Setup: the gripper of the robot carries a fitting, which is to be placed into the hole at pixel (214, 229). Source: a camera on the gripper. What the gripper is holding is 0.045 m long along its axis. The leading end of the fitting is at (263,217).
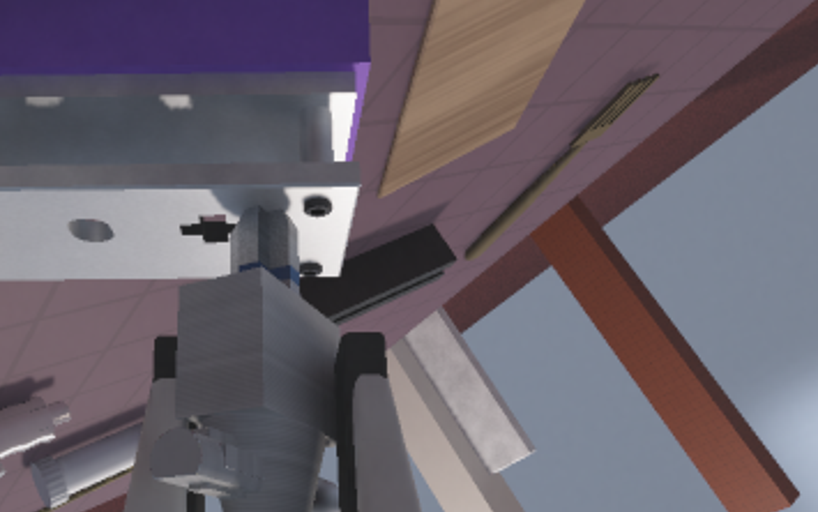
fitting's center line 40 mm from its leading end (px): (267,496)
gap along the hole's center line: 0 mm
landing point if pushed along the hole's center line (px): (263,215)
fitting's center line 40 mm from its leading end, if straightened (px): (265,499)

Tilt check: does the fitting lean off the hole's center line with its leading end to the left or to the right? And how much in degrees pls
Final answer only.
left, 0.2°

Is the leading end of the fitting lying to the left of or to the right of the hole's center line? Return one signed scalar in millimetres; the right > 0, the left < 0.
7

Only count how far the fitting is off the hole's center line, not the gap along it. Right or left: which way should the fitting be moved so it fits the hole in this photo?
left

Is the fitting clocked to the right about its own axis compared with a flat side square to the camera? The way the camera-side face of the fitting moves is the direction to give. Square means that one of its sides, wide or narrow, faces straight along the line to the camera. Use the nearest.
no

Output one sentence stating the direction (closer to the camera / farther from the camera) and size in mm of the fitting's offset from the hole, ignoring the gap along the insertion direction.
The fitting is 5 mm closer to the camera.

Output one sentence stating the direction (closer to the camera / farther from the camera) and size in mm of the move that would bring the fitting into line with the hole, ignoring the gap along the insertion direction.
Move it 5 mm farther from the camera.

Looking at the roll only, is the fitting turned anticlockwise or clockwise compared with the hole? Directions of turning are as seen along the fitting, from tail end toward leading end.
anticlockwise

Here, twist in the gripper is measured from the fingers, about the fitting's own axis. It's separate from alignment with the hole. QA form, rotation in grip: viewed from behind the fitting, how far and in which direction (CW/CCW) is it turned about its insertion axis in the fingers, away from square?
27.2° CCW

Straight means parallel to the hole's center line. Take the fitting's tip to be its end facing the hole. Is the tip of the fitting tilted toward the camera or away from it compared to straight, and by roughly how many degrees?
Away from the camera, 3.8°
